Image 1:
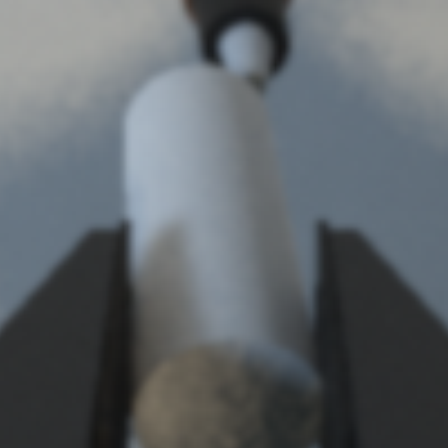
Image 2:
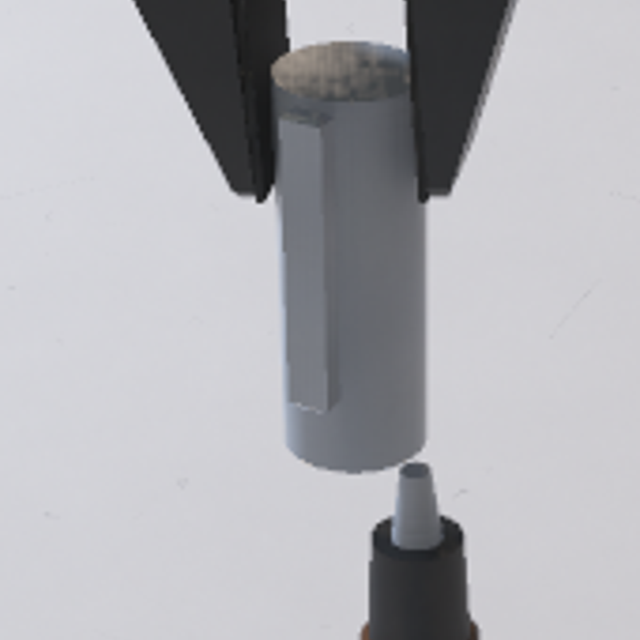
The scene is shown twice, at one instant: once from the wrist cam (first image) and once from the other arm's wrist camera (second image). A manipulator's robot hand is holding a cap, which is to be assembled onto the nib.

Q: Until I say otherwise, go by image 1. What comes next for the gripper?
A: Move the cap 5.8 mm right and 1.2 mm to the near side. Then slide it straight on.
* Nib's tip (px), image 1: (251, 86)
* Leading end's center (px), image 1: (197, 126)
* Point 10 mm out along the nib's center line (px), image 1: (260, 142)
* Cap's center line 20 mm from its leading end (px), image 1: (212, 255)
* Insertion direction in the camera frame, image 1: [-0.06, -0.38, 0.92]
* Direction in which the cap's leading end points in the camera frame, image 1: [-0.08, -0.38, 0.92]
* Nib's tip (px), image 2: (415, 470)
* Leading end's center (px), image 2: (355, 438)
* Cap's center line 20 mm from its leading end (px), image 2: (352, 256)
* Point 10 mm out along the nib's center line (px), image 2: (413, 382)
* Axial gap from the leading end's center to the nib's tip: 4.2 mm
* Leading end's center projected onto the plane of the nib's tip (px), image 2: (357, 475)
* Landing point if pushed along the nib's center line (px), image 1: (195, 103)
